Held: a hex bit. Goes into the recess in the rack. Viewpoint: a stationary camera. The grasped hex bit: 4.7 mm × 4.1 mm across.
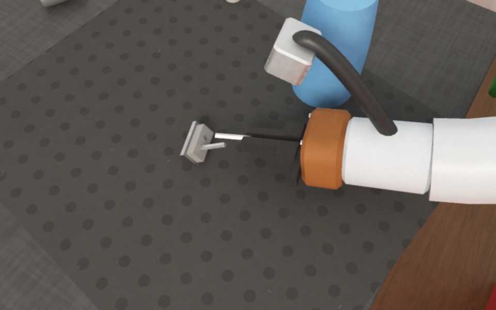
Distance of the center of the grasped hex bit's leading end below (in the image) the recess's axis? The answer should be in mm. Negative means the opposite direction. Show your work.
Tip at (215,135), recess at (205,137)
Gap along the axis ≈ 13.1 mm
Pushed straight in, it lands at (205,137)
Its miss has a component of 0.6 px up in the image
Scale that way ≈ 1.06 px/mm
Offset = 0.6 / 1.06 = 0.6 mm
So: -0.6
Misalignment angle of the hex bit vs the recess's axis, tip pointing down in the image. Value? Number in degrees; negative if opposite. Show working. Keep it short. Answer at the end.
Tip at (215,135)
20 mm back along its center line: (236,137)
If it were straight, that would be at (231,132)
The difference has a component of 5.1 px down in the image
At about 1.1 px/mm, that's 5.1 / 1.1 = 4.6 mm
Its tail end leans asin(4.6 / 20) = 13° that way, so its tip points up in the image
So: -13
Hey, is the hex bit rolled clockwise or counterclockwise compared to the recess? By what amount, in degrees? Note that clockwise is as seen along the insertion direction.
Unclear from this view: somewhere between 57° clockwise and 11° counterclockwise. A closer look or another angle would help.
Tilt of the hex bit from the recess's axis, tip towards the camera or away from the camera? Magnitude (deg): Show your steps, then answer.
If it were straight, the hex bit would be seen about 49° from end-on
It's seen about 81° from end-on
Its tail end leans 81 - 49 = 32° away from the camera, so its tip points towards the camera
So: towards, 32°
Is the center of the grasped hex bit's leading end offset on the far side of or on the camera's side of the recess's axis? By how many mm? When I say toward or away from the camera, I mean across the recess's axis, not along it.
camera's side, 0.7 mm
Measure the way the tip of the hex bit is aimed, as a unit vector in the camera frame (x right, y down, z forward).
[-0.99, -0.08, 0.07]
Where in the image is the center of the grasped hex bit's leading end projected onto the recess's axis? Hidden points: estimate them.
(216,136)
